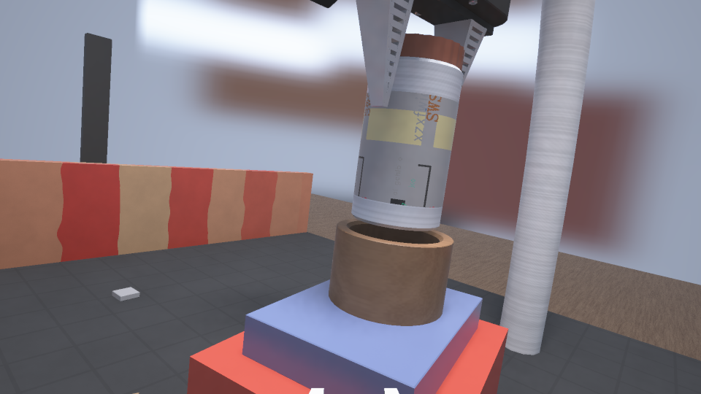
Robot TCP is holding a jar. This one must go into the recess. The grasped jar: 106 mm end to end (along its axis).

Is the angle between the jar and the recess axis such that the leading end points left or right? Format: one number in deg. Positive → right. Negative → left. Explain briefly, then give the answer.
Leading end at [394, 221]
50 mm back along its center line: [405, 141]
If it were straight, that would be at [405, 141]
The difference has a component of 0.4 px right
At about 1.64 px/mm, that's 0.4 / 1.64 = 0.2 mm
Its back end leans asin(0.2 / 50) = 0° that way
Answer: 0
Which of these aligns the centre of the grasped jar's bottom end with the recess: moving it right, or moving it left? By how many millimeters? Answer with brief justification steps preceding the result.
Leading end at [394, 221], recess at [394, 230]
Gap along the axis ≈ 6.3 mm
Pushed straight in, it lands at [393, 230]
Its miss has a component of 1.2 px left
Scale that way ≈ 1.59 px/mm
Offset = 1.2 / 1.59 = 0.8 mm
Answer: Right, 0.8 mm
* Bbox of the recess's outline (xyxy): [350, 221, 440, 242]
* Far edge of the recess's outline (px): [395, 223]
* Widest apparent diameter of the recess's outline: 91 px
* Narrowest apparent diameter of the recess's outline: 18 px
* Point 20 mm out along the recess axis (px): [398, 199]
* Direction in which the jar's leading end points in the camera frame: [-0.13, 0.98, 0.12]
